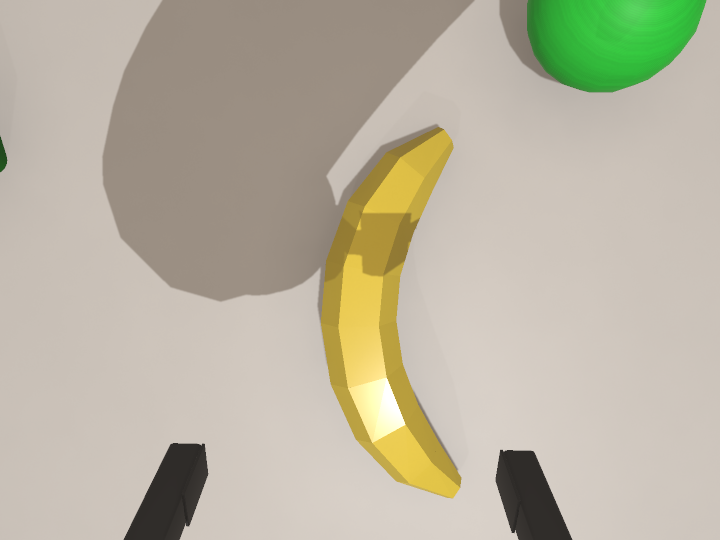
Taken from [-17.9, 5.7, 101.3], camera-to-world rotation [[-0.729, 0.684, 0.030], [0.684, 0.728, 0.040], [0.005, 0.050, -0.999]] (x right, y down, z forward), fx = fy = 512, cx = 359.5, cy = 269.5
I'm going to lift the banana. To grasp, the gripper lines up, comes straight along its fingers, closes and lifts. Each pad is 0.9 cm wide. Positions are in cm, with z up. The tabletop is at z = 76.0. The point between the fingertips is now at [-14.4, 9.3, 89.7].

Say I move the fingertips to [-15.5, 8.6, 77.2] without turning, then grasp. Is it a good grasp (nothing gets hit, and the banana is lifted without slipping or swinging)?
Yes
